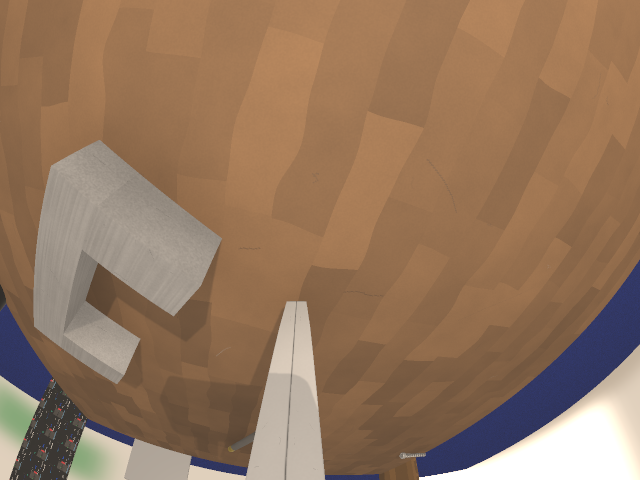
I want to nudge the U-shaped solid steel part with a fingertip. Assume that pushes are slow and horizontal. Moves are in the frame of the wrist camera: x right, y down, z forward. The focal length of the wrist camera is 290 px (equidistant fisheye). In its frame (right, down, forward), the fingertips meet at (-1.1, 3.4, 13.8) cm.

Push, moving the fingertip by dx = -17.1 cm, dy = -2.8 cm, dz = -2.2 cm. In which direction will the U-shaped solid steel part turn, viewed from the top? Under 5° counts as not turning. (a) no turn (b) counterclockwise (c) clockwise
b

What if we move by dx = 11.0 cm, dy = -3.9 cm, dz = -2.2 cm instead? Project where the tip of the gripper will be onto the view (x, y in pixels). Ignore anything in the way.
(524, 230)
